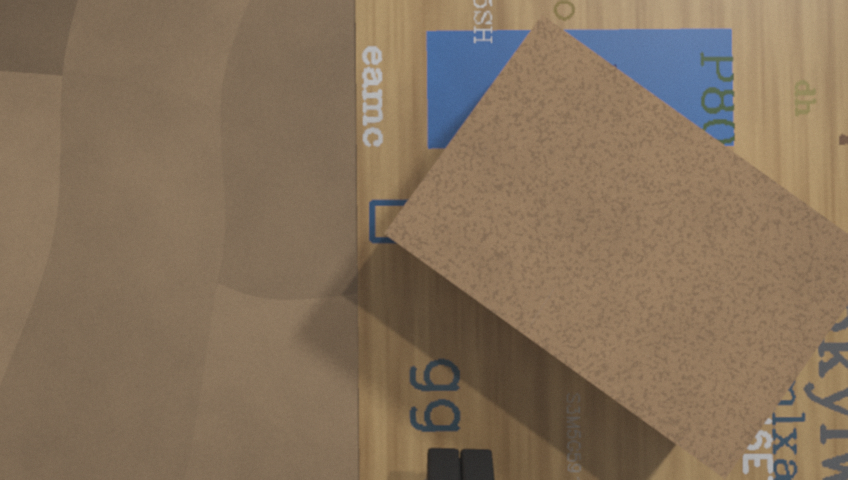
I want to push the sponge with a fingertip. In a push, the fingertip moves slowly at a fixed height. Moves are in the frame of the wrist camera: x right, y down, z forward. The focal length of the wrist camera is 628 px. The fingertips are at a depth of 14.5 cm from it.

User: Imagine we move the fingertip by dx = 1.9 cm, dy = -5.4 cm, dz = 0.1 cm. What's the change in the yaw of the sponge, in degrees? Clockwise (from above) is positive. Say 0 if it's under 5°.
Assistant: 24
